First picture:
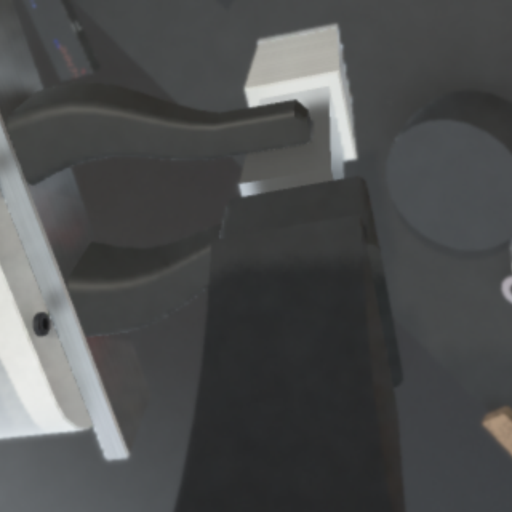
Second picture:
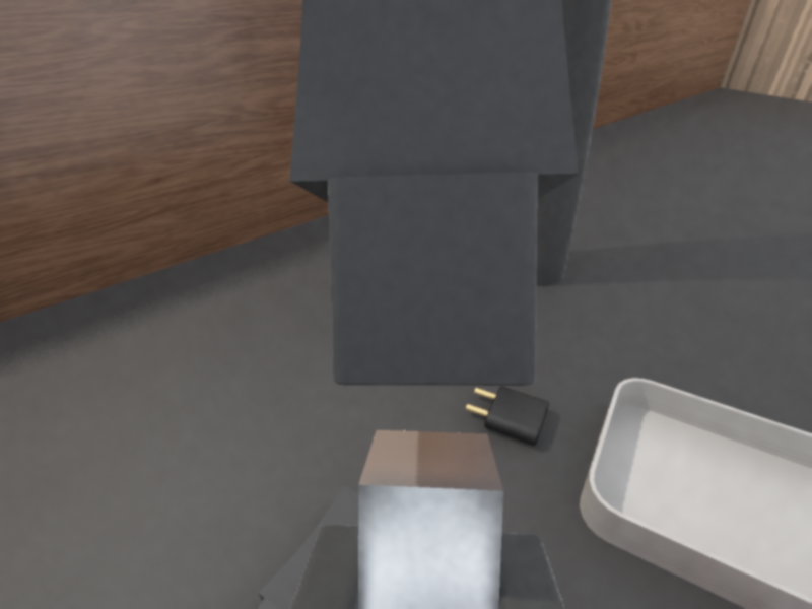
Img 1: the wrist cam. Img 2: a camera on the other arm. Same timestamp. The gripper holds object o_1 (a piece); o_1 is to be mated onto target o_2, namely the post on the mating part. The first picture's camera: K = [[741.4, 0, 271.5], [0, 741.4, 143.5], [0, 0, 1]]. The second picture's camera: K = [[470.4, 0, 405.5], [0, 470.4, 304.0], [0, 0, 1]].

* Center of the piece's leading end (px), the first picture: (307, 249)
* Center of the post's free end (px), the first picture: (294, 217)
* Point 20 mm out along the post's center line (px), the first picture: (289, 276)
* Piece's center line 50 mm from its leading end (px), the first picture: (310, 477)
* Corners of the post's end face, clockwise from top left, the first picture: (239, 184), (331, 168), (348, 249), (259, 263)
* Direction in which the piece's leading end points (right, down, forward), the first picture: [0.04, -0.35, 0.94]
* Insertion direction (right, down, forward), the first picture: [0.06, -0.38, 0.92]
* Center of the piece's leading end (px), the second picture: (433, 364)
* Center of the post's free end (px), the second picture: (431, 456)
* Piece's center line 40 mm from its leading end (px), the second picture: (430, 61)
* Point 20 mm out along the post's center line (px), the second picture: (434, 309)
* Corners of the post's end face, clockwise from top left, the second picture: (376, 430), (487, 434), (503, 491), (358, 484)
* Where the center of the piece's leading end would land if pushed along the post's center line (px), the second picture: (432, 448)
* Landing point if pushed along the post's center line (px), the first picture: (308, 215)
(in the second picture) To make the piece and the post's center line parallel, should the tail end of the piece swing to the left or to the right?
Right
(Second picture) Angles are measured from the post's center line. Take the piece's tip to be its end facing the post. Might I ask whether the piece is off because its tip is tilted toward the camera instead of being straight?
Yes
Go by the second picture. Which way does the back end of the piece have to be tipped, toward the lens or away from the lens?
Toward the lens
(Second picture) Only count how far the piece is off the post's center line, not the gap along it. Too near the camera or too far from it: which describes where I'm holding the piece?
Too far from it.
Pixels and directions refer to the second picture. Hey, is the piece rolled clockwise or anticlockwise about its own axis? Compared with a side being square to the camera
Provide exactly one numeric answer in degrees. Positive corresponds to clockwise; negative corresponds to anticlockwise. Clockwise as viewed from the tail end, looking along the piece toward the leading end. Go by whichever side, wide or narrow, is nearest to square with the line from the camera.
1
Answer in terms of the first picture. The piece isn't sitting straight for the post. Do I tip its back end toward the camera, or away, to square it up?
Away
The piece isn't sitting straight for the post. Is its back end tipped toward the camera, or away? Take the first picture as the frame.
Toward
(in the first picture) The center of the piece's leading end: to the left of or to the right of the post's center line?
Right
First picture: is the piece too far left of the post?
no
